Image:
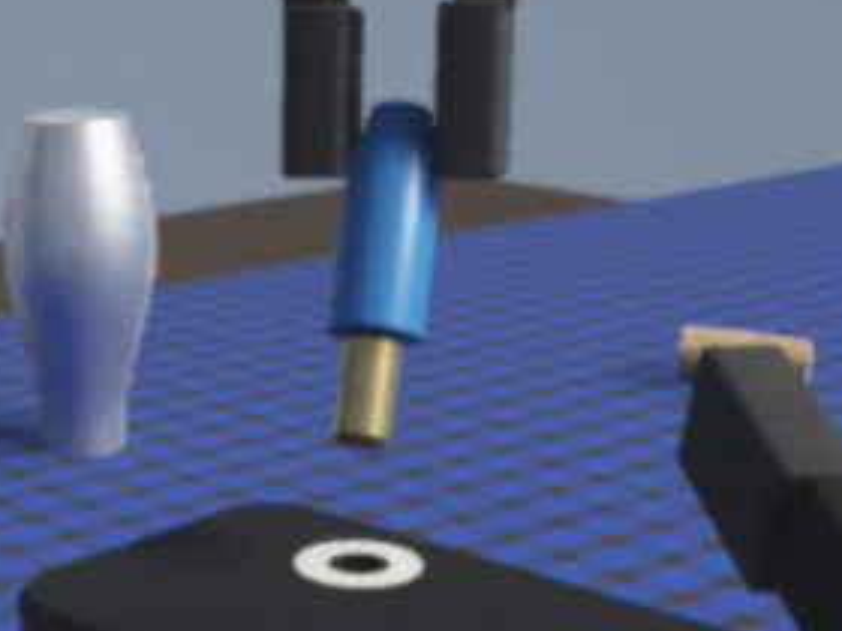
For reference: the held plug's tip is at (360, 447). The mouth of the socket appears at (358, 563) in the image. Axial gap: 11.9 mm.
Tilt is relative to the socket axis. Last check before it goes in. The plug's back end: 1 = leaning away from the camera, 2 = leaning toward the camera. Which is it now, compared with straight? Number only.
1

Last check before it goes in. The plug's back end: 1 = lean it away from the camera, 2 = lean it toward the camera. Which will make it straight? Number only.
2

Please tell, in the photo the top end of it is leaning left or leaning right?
right

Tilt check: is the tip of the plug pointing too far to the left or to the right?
left

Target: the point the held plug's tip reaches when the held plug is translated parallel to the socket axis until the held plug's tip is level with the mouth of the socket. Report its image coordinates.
(357, 564)

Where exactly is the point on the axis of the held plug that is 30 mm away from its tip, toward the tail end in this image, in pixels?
(397, 146)

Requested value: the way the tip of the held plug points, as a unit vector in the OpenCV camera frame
[-0.14, 0.98, -0.14]

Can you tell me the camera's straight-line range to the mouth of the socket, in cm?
18.7 cm
